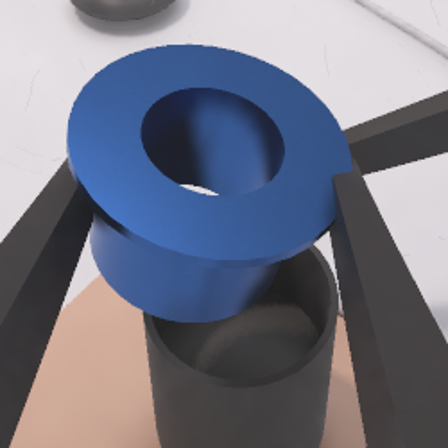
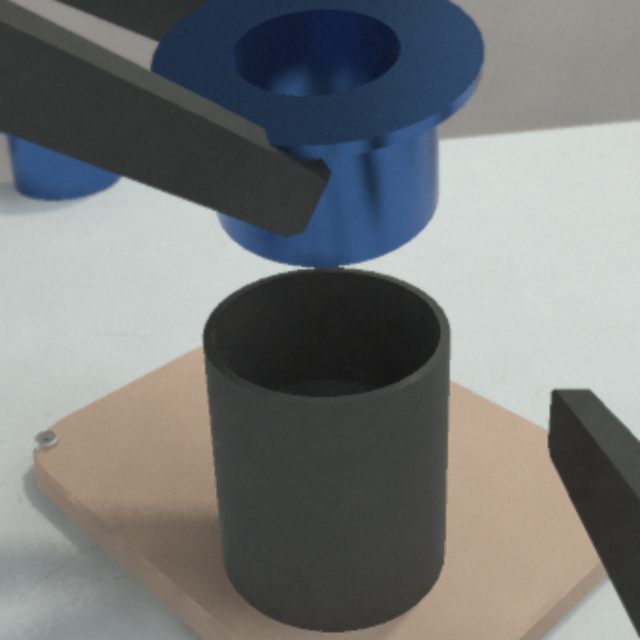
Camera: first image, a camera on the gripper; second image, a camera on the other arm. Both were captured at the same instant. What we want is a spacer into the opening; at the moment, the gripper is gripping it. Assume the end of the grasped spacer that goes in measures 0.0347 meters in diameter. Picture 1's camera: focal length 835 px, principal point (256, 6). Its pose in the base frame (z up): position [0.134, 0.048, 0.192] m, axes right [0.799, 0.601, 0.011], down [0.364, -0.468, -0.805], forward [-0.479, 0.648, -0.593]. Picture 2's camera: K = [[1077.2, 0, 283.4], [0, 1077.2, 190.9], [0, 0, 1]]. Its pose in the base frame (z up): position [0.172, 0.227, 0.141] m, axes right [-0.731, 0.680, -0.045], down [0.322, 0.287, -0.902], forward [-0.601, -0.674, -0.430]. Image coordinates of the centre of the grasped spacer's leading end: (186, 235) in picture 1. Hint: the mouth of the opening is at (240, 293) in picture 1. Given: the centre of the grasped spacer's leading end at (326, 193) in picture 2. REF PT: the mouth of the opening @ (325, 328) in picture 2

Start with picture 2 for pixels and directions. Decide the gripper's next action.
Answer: Tilt the spacer's back end 2° right and 12° away from the camera, pivoting on its leading end. Move the spacer 0.7 mm left and 9.7 mm toward the camera. Then slide it straight in.
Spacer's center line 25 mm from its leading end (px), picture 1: (213, 140)
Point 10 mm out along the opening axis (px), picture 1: (240, 261)
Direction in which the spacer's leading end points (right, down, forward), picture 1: [-0.22, 0.78, 0.58]
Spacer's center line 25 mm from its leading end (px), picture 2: (315, 53)
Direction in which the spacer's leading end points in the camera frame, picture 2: [0.08, 0.79, 0.61]
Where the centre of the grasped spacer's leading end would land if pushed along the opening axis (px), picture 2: (329, 295)
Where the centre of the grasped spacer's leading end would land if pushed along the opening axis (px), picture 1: (190, 297)

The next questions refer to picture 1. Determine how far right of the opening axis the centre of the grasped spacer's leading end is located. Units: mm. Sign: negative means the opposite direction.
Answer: -9.8

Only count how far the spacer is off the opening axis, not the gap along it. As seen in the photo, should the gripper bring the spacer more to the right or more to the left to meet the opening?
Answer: It should bring it more to the right.

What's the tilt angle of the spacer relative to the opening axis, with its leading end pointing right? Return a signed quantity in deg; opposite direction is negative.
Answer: -12

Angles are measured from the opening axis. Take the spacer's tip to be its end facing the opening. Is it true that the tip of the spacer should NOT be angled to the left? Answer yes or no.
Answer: yes
